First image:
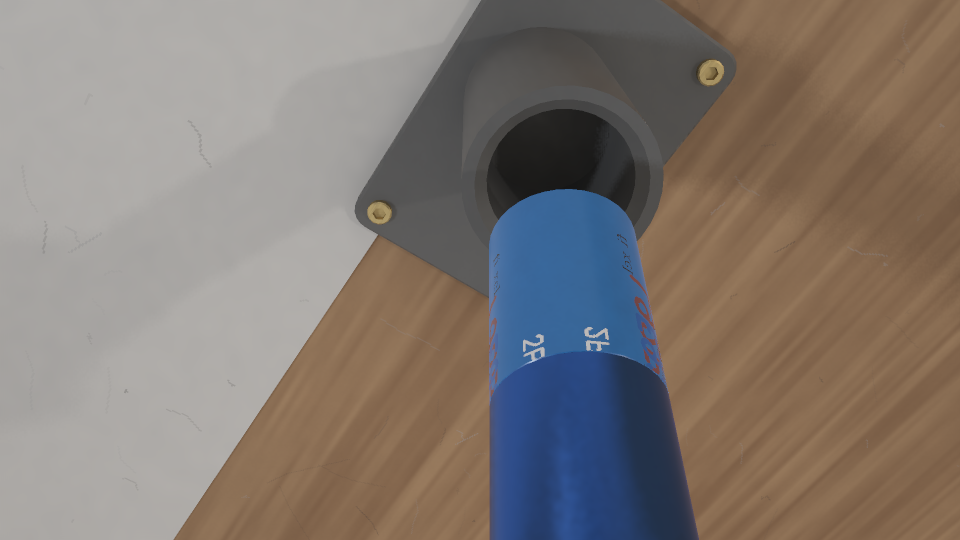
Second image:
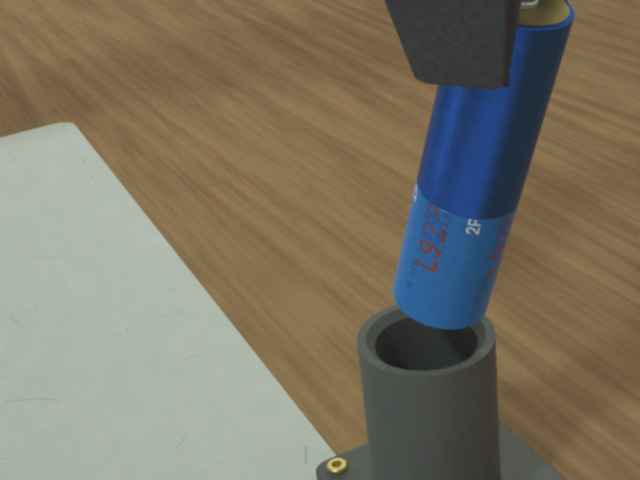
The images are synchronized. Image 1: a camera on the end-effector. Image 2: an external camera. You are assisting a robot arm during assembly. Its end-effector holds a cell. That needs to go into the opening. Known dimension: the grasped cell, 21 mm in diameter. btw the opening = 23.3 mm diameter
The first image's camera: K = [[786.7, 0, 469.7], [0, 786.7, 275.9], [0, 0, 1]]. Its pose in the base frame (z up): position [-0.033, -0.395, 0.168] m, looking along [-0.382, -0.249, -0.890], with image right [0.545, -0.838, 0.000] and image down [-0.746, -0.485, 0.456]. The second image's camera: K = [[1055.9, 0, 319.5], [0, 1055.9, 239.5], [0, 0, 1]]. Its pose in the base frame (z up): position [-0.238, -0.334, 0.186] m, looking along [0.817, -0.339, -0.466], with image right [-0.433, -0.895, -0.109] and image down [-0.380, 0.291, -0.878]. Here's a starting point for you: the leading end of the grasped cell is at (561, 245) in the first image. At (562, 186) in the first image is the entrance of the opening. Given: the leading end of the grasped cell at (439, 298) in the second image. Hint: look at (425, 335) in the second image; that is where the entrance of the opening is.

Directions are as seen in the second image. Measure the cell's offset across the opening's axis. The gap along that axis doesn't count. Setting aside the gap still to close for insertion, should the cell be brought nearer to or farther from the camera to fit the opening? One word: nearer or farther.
farther
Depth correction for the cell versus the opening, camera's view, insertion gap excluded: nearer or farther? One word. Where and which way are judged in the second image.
farther
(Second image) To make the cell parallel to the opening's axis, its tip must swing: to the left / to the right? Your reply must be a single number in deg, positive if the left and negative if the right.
-14.1
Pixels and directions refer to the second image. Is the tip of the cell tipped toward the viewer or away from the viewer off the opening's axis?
Away
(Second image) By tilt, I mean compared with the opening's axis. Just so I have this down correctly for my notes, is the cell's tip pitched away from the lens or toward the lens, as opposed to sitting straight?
Away
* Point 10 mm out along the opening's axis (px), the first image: (569, 211)
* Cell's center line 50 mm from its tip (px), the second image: (491, 98)
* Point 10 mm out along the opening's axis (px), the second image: (422, 298)
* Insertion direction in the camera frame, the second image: [0.11, 0.88, 0.47]
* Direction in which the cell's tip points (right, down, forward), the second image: [-0.13, 0.79, 0.60]
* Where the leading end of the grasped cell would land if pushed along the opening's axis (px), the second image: (442, 342)
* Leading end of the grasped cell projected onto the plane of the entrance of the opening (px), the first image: (554, 214)
